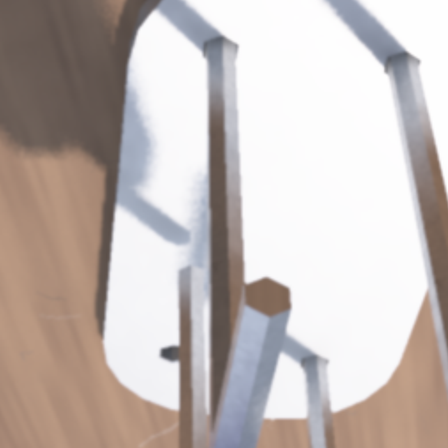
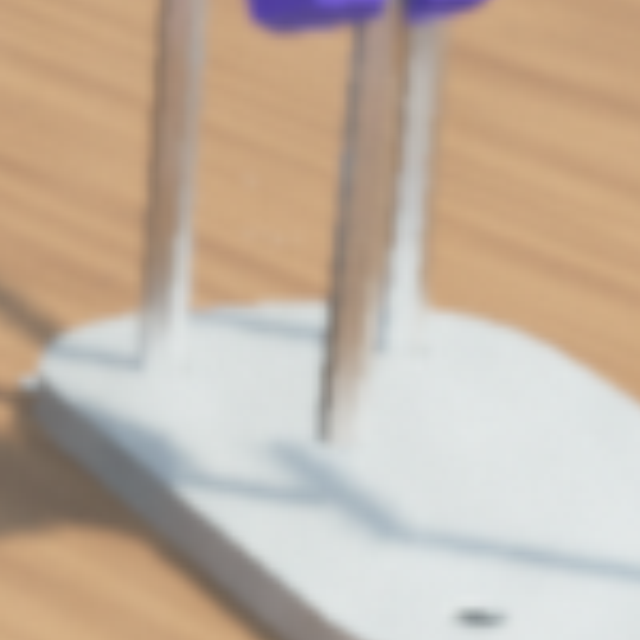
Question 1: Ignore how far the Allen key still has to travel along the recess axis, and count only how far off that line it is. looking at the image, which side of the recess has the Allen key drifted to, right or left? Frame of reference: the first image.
right
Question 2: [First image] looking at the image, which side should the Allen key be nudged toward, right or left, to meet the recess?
left
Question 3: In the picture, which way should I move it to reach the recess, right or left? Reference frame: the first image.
left
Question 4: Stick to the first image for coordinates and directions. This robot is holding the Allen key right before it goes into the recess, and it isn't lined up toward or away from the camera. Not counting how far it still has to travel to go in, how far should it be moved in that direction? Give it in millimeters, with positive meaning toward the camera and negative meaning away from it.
-29 mm
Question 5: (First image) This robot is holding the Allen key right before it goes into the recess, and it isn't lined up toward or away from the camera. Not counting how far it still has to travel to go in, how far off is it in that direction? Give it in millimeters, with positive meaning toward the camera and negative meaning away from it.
+29 mm
